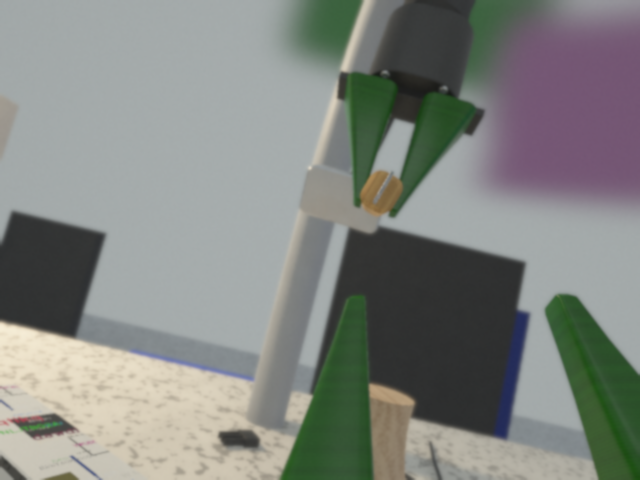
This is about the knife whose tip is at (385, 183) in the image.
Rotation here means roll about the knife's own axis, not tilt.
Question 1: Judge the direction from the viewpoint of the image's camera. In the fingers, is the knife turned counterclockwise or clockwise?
clockwise
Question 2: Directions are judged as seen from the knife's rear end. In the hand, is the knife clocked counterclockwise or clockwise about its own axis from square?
counterclockwise
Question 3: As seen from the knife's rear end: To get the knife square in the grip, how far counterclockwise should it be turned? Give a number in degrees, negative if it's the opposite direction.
-13
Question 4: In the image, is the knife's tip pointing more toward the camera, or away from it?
toward
